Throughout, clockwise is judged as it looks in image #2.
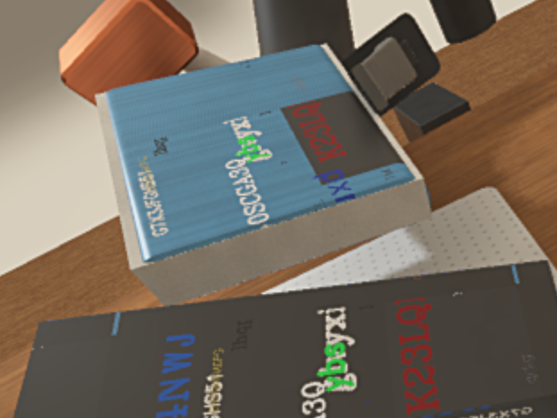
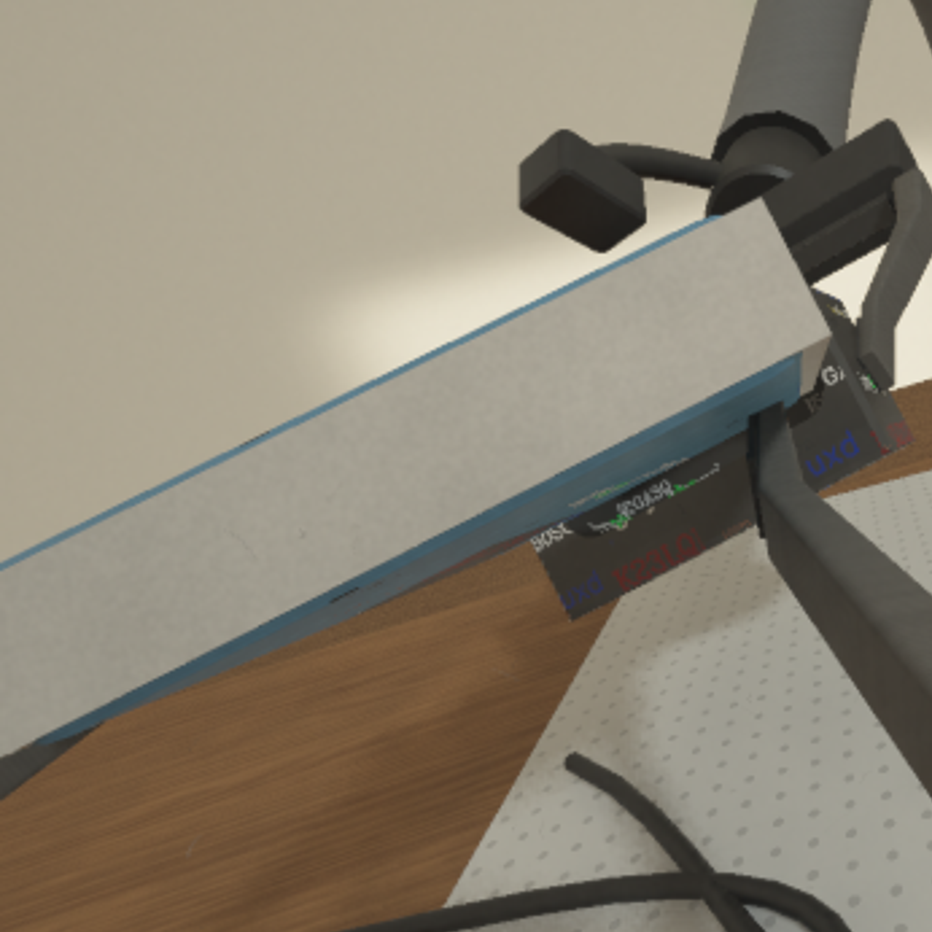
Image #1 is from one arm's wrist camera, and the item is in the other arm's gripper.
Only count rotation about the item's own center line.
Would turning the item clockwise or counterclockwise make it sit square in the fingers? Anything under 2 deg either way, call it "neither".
clockwise
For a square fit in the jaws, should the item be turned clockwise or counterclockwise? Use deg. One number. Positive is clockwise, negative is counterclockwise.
20
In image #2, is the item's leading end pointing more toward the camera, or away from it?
away
